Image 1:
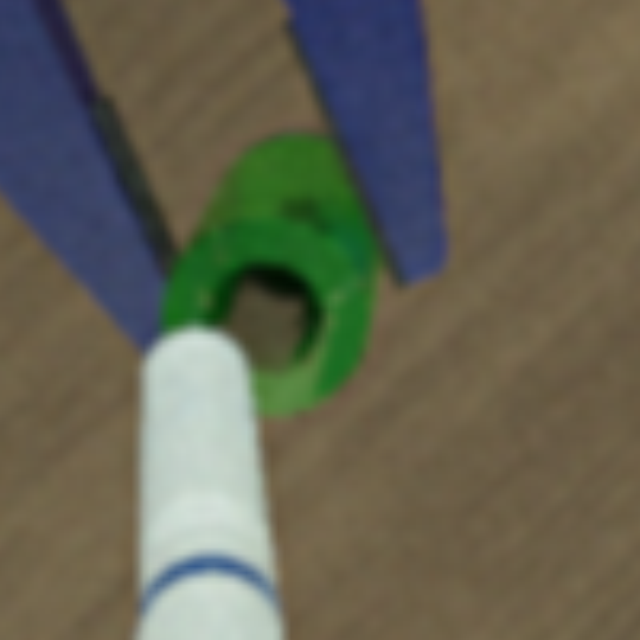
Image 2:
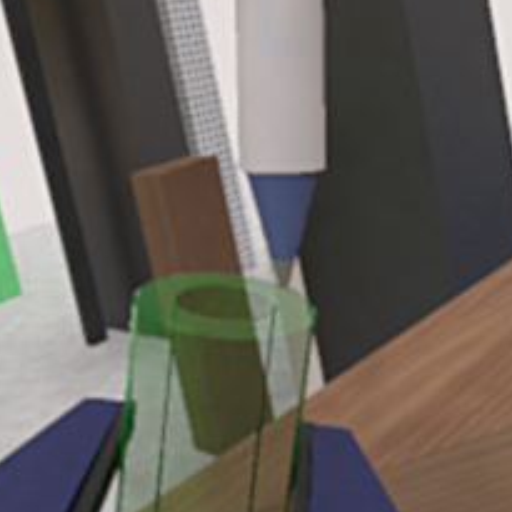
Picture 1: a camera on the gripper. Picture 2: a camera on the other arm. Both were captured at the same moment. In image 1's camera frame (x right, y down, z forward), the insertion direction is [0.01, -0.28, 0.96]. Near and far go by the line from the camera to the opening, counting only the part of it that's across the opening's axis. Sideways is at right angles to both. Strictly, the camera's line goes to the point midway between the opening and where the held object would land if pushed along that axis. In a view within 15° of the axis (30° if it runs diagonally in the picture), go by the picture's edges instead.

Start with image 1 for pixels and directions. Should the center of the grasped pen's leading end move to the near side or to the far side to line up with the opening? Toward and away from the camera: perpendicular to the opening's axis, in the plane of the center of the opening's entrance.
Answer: Near side
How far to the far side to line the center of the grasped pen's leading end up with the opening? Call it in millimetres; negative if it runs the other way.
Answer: -3.0
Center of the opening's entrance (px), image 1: [265, 319]
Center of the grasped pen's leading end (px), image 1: [193, 334]
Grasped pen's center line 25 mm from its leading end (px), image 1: [198, 432]
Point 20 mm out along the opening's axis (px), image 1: [239, 390]
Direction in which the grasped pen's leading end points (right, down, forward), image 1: [-0.15, -0.29, 0.94]
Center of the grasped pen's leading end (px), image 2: [283, 287]
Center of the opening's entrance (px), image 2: [226, 300]
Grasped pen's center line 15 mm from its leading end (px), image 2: [281, 144]
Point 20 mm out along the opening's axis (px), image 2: [246, 116]
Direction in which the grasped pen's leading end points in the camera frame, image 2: [0.01, 1.00, 0.08]
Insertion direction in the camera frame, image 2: [-0.12, 0.98, 0.16]
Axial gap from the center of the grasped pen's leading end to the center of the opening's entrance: 2.8 mm
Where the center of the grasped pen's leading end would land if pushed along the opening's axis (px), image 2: [280, 312]
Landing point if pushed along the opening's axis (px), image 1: [197, 325]
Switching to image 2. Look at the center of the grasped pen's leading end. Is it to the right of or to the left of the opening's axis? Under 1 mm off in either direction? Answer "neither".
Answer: Right
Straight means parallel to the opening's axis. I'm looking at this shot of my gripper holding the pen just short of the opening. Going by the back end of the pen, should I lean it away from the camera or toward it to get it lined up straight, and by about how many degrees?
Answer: Toward the camera, 5°
